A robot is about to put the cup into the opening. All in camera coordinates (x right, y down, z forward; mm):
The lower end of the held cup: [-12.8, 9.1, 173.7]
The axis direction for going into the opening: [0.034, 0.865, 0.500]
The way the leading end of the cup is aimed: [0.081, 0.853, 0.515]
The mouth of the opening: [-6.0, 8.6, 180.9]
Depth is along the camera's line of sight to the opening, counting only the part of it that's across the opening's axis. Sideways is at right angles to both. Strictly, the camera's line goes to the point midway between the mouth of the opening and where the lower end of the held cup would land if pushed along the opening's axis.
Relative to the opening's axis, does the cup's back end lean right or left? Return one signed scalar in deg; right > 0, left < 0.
-3
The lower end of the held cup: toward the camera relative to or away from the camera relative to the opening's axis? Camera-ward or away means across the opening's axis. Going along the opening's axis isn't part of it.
Toward
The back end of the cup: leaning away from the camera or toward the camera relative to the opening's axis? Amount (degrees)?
Toward, 1 degree
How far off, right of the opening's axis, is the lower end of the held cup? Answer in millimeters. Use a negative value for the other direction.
-7.2
